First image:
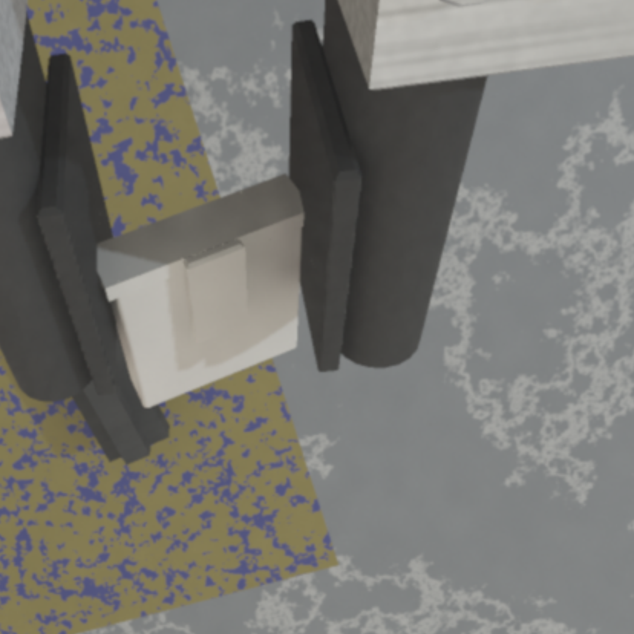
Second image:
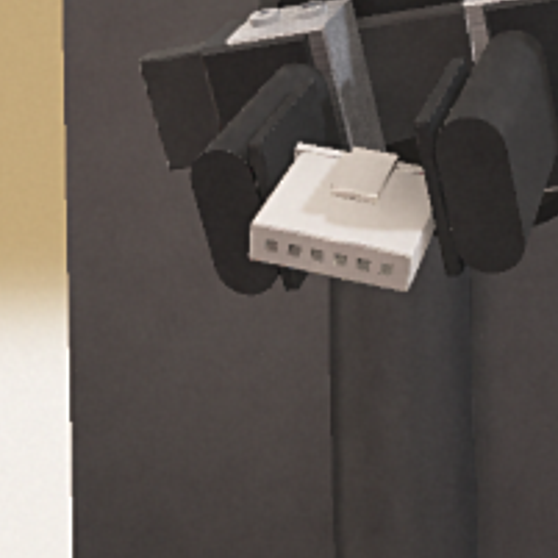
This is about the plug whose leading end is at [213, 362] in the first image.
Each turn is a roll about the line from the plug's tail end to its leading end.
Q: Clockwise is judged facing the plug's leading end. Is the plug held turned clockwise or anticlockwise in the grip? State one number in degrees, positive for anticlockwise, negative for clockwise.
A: -19

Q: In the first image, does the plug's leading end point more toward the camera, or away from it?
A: Away

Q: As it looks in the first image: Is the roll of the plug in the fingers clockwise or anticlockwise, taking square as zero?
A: Anticlockwise

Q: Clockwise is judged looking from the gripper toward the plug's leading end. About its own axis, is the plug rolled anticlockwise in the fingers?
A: Yes
